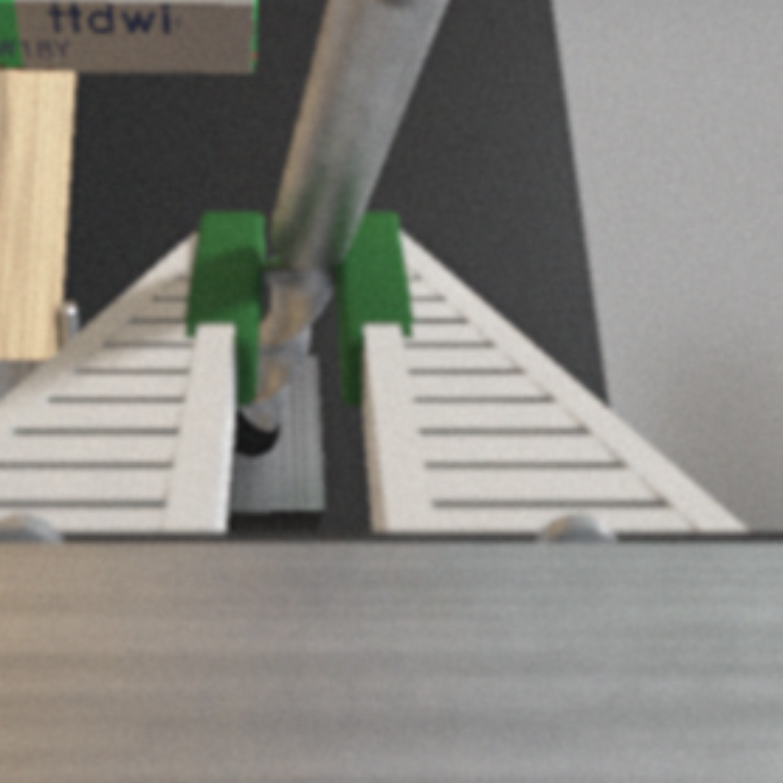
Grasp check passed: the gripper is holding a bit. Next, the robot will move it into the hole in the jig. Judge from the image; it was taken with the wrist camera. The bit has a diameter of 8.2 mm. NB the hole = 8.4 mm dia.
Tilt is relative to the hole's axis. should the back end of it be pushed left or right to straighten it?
left
